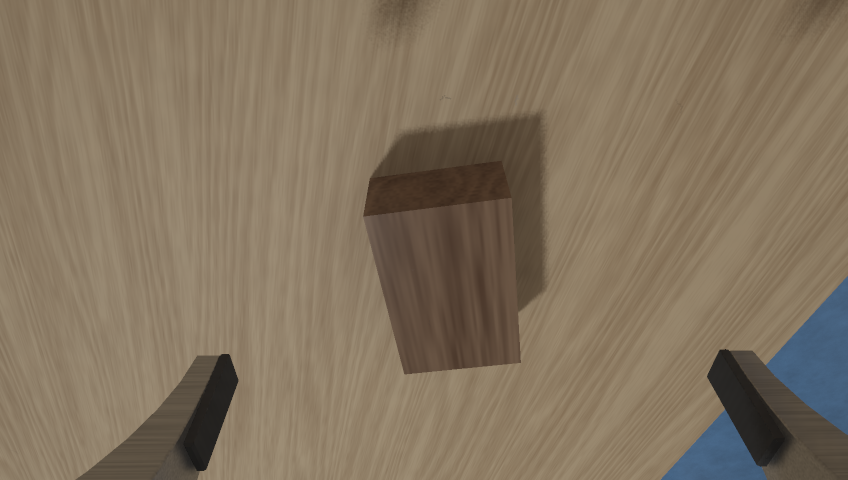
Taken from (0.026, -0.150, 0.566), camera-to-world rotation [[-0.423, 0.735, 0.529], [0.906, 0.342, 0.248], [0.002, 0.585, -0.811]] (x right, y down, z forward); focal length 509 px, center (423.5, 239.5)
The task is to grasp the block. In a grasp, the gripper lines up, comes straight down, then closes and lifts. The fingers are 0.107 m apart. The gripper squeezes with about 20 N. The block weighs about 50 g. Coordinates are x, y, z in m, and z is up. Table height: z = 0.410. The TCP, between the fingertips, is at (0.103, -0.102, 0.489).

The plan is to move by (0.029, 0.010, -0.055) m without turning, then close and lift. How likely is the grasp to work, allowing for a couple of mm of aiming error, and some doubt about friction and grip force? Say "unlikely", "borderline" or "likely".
borderline
